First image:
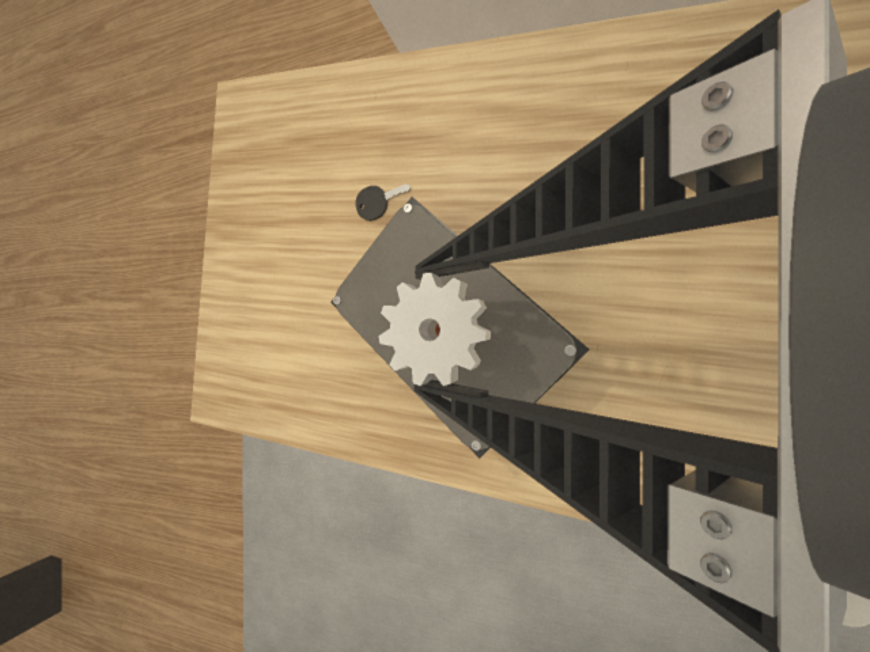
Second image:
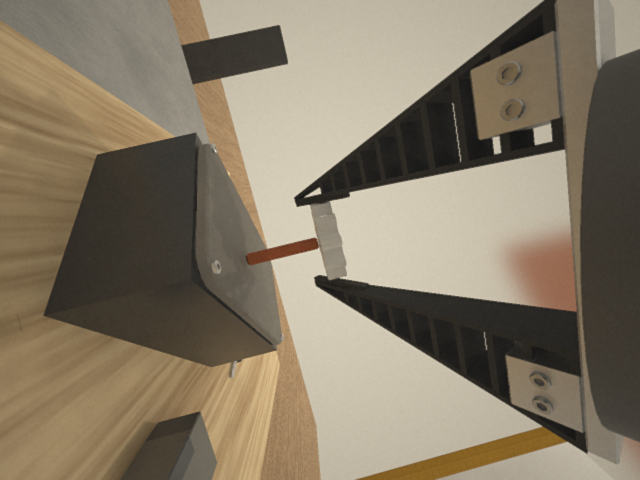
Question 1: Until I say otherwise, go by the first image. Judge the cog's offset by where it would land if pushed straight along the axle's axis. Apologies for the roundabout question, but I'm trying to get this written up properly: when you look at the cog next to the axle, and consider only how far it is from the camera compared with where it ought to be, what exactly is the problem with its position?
It's too far from the camera
